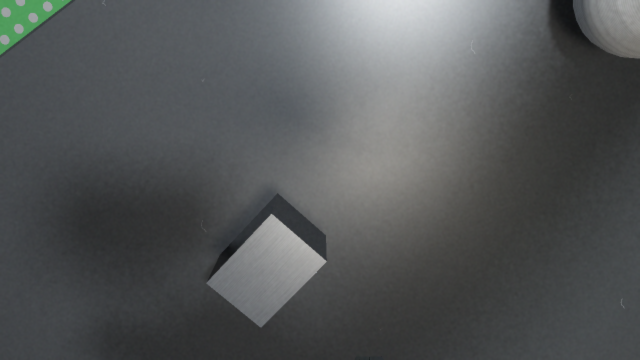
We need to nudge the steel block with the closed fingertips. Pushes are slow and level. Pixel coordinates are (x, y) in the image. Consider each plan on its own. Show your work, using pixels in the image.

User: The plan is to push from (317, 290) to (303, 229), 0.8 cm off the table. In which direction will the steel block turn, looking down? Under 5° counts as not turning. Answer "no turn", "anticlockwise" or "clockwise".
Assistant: Center of mass: (269, 257)
Looking along the push, its line passes 2.2 cm right of the center of mass.
Pushing on the right turns it counterclockwise.
Answer: anticlockwise

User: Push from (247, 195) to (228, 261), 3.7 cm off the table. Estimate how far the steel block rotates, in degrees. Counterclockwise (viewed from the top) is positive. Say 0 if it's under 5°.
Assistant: Center of mass: (269, 257)
Looking along the push, its line passes 2.2 cm right of the center of mass.
Pushing on the right turns it counterclockwise.
Answer: 12

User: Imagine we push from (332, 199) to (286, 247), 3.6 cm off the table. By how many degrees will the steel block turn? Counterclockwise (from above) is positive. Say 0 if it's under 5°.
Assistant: Center of mass: (269, 257)
The line of the push goes through the center of mass.
That leaves almost no lever to turn it.
Answer: 0

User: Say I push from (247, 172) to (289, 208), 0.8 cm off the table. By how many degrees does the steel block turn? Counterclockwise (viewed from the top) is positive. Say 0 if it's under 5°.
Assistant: Center of mass: (269, 257)
Looking along the push, its line passes 2.7 cm left of the center of mass.
Pushing on the left turns it clockwise.
Answer: -22

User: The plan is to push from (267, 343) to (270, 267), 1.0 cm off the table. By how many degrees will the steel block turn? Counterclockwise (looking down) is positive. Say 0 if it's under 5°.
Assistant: Center of mass: (269, 257)
The line of the push goes through the center of mass.
That leaves almost no lever to turn it.
Answer: 0
